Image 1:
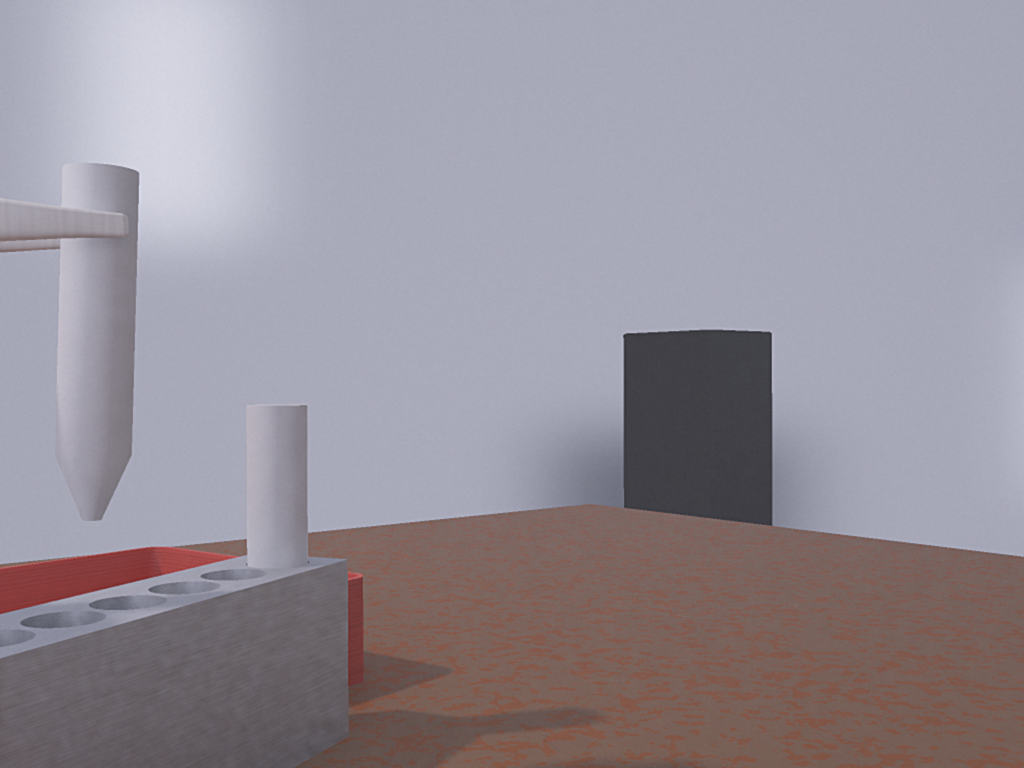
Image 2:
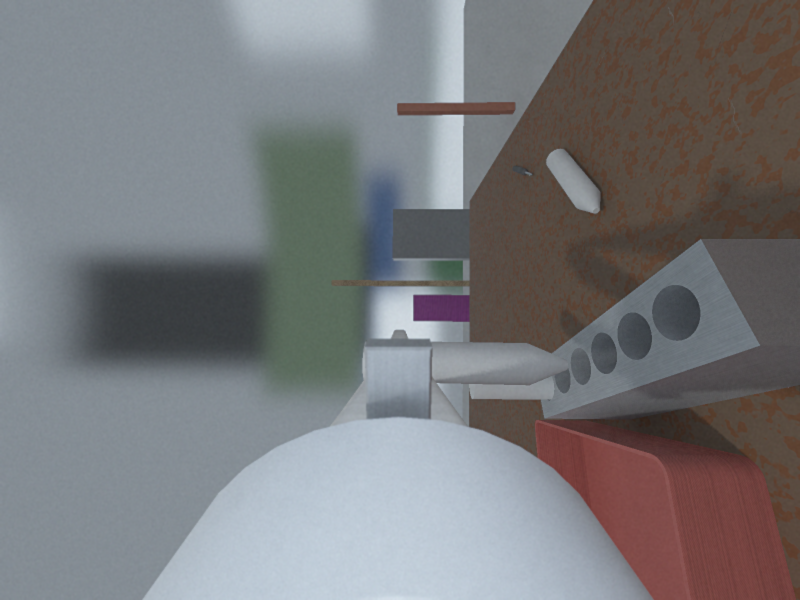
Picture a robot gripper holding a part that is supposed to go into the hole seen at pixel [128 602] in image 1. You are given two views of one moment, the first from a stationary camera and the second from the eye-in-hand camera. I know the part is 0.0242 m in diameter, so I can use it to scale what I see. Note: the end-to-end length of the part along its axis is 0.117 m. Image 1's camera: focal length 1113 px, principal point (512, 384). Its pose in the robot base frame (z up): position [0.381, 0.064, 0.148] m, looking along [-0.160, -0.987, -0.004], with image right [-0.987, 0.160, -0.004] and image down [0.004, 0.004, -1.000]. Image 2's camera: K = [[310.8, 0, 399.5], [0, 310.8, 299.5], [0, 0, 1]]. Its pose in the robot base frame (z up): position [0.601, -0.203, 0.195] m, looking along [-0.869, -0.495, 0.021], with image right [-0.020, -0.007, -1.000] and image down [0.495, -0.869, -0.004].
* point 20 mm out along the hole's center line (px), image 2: (570, 352)
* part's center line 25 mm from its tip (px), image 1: (93, 445)
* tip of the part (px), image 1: (91, 519)
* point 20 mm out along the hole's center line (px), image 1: (128, 542)
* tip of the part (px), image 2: (565, 364)
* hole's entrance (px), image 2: (603, 353)
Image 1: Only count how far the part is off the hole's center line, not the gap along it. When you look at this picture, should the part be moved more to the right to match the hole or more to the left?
right
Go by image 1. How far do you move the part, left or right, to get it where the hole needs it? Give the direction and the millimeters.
11.5 mm right
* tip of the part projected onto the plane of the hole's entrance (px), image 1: (92, 603)
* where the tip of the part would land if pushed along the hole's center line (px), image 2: (614, 365)
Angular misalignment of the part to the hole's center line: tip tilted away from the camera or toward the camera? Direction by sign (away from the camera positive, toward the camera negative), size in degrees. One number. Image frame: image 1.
0
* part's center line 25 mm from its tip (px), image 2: (521, 363)
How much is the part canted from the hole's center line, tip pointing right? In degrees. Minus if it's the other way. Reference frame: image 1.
-2
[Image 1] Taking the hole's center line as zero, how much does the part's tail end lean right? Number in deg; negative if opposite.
2
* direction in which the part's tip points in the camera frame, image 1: [-0.02, 1.00, -0.01]
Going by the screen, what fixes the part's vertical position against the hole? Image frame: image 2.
Bring it higher
